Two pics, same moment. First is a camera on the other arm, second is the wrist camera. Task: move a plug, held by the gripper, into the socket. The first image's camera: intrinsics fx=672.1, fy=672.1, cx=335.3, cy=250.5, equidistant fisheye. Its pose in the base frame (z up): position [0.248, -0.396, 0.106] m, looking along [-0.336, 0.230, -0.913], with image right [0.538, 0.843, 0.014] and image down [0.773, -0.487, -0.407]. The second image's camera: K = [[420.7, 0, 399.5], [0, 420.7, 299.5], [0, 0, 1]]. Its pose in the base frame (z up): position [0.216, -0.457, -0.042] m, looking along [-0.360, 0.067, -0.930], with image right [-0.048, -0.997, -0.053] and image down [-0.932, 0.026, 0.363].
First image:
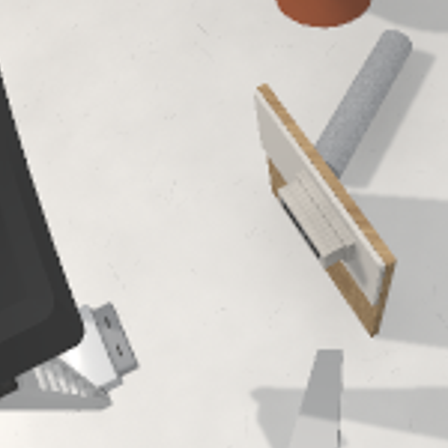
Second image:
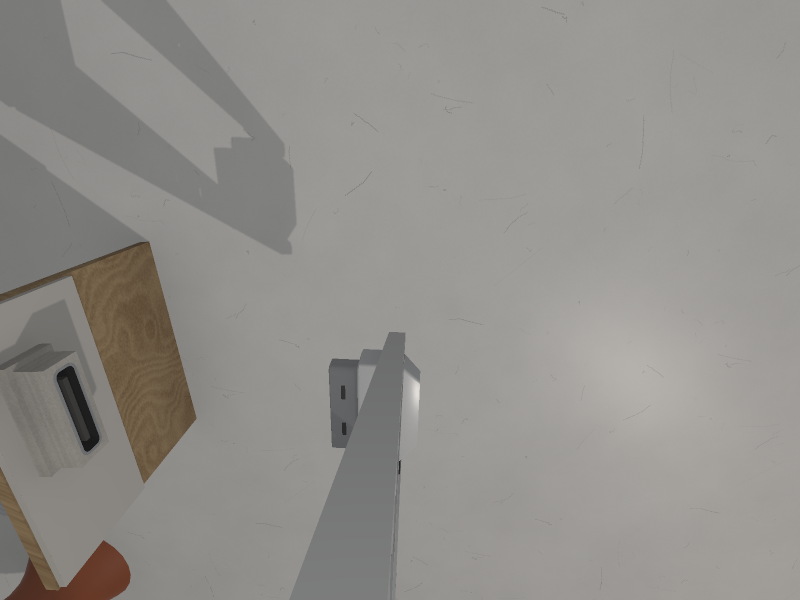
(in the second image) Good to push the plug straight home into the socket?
No. Tilt the plug's rear end 3.4 degrees up in the image and 2.4 degrees closer to the camera, pivoting on its leading end. Shift the plug 1.1 mm down in the image and 2.3 mm farther from the camera. Then guide it straight in.
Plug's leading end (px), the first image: [124, 334]
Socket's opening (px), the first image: [300, 229]
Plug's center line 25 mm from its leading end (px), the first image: [72, 359]
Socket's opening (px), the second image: [79, 409]
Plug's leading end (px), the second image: [332, 404]
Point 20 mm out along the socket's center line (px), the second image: [135, 409]
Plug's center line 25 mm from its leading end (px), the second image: [409, 408]
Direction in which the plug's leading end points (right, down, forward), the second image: [-1.00, -0.04, 0.04]
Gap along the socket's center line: 87.8 mm
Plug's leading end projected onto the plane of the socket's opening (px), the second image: [74, 406]
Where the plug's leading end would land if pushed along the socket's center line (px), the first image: [303, 232]
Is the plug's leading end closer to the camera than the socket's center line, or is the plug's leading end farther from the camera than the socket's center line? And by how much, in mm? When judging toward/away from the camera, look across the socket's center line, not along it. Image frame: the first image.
Closer, 2.0 mm
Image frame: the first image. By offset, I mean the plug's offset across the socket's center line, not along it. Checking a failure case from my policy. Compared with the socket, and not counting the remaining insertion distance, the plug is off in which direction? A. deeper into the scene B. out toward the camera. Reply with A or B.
B
